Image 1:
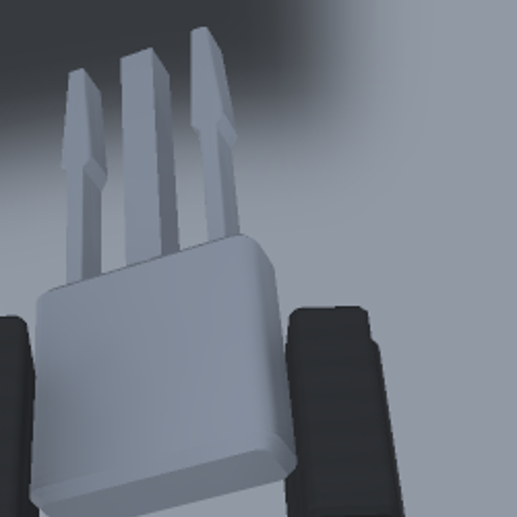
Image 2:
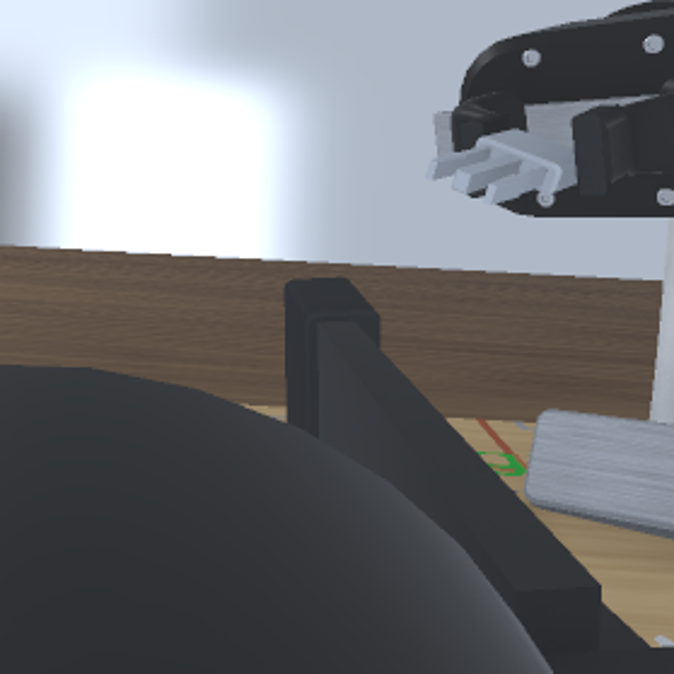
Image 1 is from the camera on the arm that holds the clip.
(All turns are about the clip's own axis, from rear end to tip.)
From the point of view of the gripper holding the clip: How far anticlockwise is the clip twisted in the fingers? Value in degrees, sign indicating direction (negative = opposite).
23
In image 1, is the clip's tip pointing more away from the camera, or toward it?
away
